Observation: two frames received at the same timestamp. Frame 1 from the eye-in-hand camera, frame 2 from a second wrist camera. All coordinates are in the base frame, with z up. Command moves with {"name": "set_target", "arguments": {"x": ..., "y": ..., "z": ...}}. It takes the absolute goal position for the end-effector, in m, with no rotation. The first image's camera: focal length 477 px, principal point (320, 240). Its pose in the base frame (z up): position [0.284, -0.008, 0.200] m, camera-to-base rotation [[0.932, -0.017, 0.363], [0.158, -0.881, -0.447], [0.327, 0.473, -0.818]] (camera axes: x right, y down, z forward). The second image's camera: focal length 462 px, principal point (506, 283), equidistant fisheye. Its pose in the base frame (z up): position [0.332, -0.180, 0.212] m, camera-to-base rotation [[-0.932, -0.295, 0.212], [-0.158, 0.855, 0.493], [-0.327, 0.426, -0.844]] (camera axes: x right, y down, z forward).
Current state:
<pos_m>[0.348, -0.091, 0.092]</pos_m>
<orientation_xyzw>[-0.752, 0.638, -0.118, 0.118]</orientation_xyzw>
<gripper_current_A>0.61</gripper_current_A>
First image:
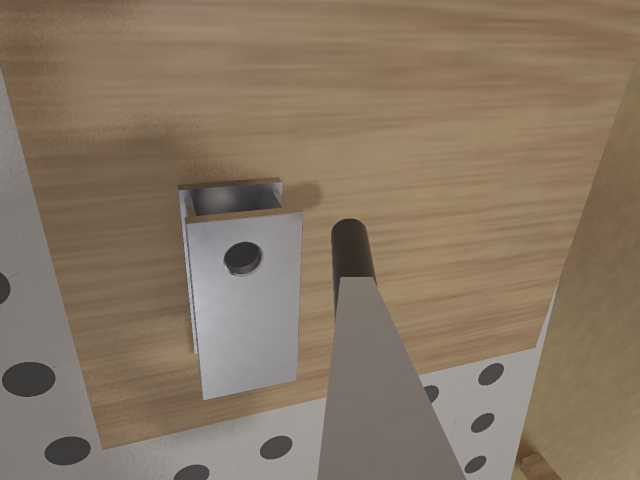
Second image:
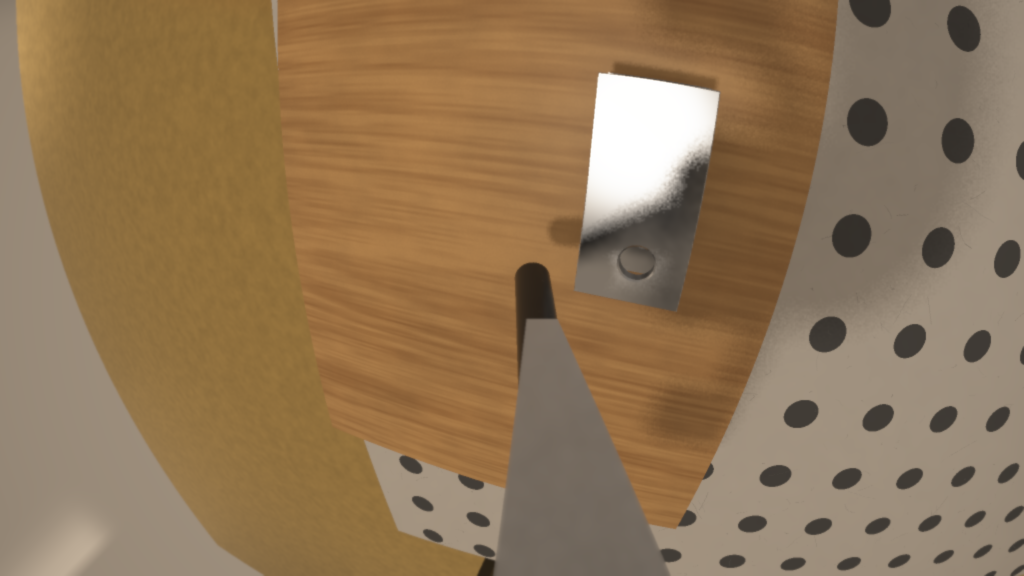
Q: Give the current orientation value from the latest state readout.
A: [-0.752, 0.638, -0.118, 0.118]

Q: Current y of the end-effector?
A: -0.091 m

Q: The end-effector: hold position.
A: {"name": "set_target", "arguments": {"x": 0.348, "y": -0.091, "z": 0.092}}
